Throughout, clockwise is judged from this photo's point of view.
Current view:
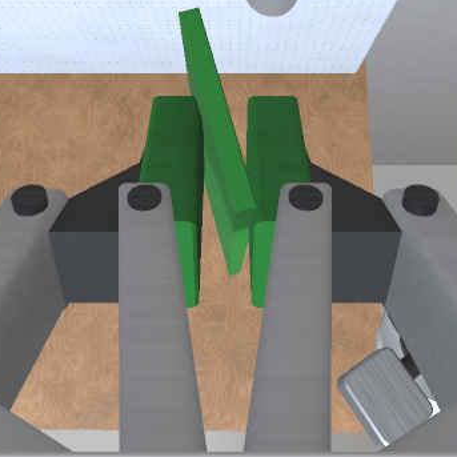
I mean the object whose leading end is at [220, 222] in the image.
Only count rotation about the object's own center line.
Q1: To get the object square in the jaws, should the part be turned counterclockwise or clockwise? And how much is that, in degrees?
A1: clockwise, 15°
